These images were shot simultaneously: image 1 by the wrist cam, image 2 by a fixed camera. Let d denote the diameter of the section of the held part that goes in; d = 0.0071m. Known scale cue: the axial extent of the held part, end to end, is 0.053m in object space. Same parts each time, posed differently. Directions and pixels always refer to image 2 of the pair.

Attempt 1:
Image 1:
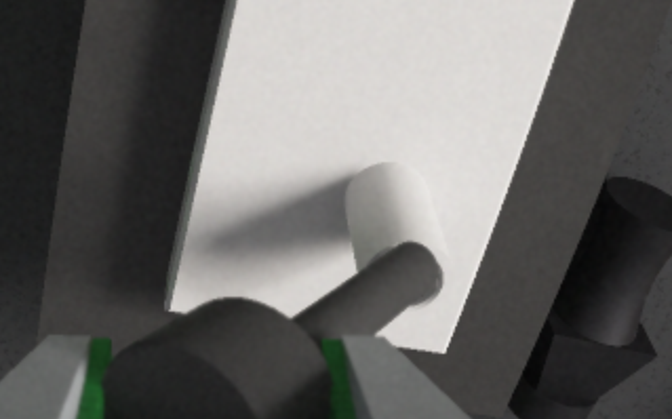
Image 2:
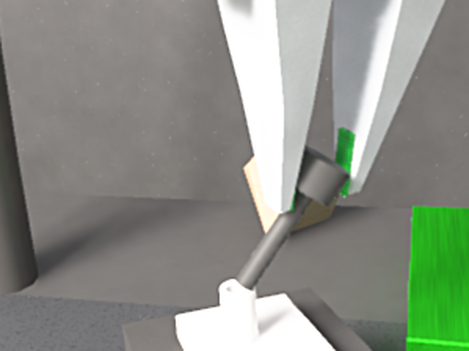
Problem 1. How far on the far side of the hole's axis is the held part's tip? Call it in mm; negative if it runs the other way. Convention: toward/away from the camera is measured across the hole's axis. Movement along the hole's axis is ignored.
-3.6

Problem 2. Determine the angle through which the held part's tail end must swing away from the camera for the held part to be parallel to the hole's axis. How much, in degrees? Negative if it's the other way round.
-6

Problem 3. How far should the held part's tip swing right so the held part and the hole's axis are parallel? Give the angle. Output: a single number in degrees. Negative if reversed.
34
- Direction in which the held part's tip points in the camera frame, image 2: [-0.50, 0.82, 0.29]

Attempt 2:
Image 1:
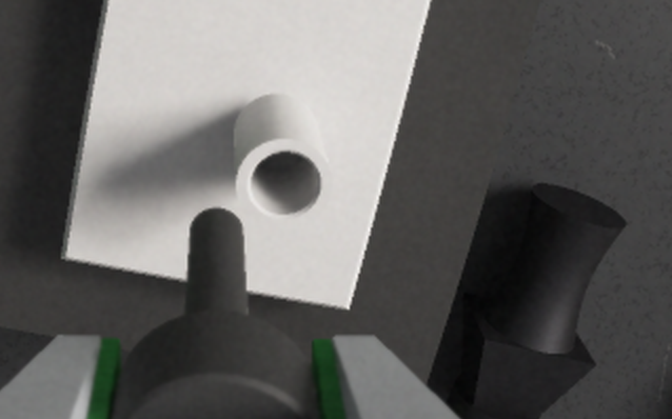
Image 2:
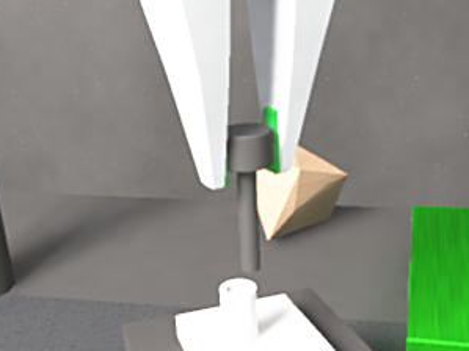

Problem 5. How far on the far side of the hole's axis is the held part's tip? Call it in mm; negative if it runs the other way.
9.1

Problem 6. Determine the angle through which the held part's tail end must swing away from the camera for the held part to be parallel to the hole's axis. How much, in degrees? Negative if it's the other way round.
0

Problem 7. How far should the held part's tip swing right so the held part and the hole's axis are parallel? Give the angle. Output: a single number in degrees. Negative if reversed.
0
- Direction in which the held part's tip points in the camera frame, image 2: [0.08, 0.92, 0.39]

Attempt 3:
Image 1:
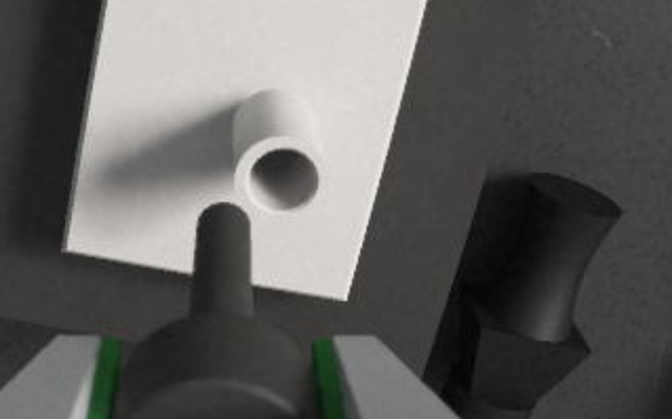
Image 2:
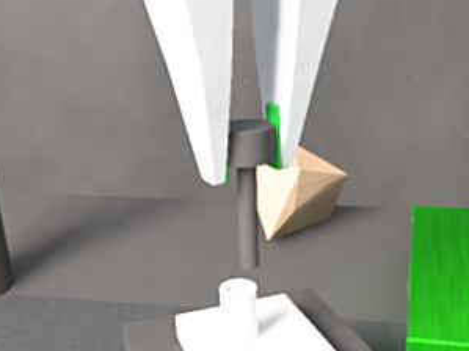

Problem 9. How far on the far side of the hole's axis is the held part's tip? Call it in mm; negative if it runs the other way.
7.6

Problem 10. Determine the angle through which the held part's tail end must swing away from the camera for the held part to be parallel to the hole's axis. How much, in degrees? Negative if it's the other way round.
-1

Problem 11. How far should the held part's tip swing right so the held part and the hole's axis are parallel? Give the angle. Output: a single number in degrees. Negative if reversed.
1
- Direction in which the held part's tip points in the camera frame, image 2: [0.06, 0.92, 0.38]

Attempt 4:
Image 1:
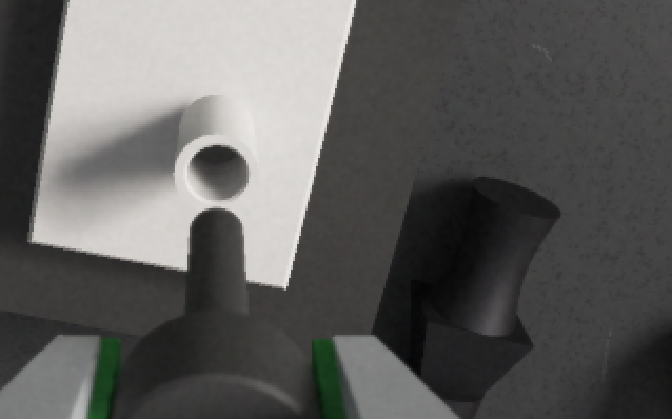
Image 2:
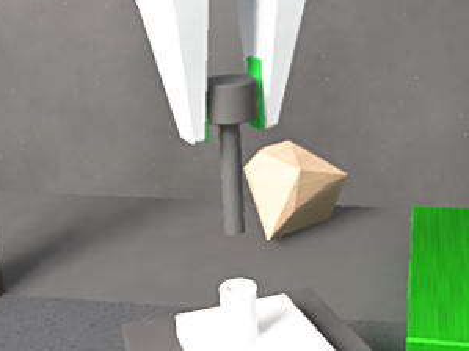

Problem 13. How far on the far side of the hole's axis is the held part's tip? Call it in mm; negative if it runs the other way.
0.0

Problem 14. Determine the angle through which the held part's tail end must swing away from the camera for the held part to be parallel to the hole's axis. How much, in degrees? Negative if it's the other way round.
0

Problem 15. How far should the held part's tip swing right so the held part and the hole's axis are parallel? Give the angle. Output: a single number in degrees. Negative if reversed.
0
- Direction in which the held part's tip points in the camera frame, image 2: [0.08, 0.92, 0.39]

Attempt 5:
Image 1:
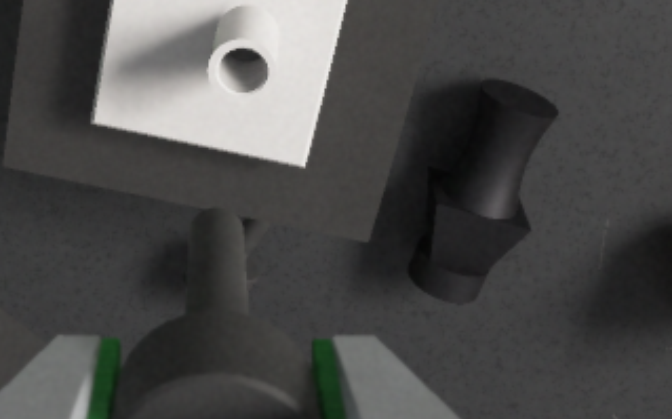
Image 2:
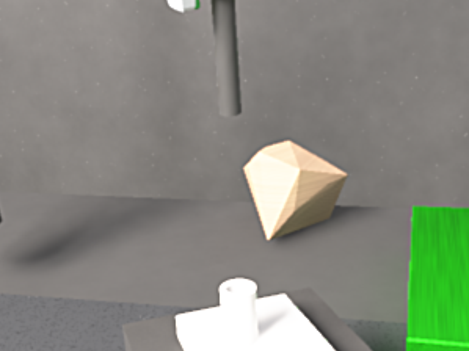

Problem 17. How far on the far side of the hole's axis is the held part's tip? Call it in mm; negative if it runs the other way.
-1.5

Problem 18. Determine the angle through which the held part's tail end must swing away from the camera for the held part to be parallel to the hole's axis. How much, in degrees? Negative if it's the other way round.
7

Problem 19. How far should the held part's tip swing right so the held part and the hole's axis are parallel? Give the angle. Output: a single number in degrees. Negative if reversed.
-1
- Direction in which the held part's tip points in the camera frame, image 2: [0.10, 0.86, 0.50]
